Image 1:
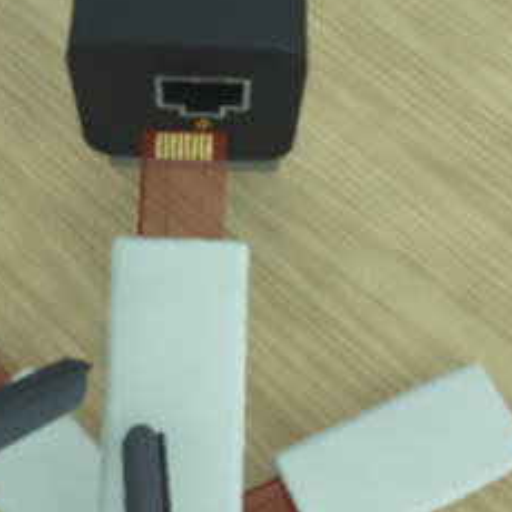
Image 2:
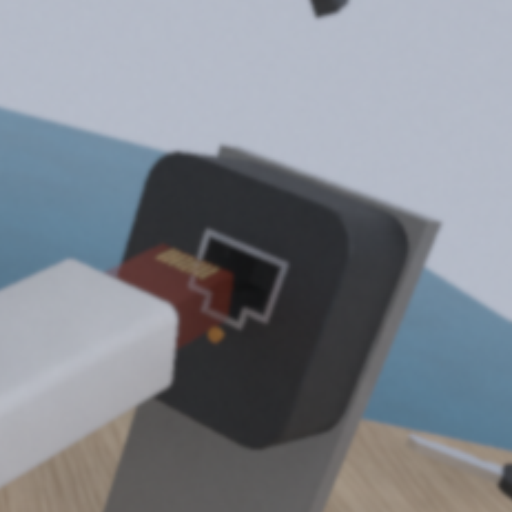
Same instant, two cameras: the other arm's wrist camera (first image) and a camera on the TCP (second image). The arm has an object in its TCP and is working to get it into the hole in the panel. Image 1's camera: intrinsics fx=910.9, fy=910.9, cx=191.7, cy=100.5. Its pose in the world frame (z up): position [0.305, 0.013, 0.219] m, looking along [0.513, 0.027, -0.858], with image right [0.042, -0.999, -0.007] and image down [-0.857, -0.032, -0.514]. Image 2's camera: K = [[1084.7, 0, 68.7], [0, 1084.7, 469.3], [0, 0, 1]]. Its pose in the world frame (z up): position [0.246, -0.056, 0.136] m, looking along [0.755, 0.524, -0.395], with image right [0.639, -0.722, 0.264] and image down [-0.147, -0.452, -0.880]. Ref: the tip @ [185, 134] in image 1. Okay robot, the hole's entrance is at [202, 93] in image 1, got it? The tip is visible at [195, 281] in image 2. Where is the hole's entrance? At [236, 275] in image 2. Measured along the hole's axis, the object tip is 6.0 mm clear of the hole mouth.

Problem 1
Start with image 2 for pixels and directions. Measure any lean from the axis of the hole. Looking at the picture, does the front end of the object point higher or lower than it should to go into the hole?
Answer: higher
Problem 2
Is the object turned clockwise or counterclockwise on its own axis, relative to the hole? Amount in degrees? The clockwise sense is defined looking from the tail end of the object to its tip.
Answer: 1° counterclockwise
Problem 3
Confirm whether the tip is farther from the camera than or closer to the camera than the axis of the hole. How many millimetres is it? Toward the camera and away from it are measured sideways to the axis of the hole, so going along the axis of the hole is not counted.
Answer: 2.6 mm farther
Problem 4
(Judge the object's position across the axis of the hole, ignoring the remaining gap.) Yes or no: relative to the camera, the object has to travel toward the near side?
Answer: Yes
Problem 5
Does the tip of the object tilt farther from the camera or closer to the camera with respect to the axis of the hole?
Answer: closer
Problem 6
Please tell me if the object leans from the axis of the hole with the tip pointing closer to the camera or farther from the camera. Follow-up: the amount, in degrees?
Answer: 8° closer
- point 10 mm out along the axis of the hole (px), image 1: [200, 155]
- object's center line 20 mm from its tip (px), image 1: [180, 277]
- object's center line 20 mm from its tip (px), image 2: [91, 335]
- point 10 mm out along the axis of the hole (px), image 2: [195, 276]
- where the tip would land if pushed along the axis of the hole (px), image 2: [219, 280]
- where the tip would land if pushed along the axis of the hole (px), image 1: [187, 98]
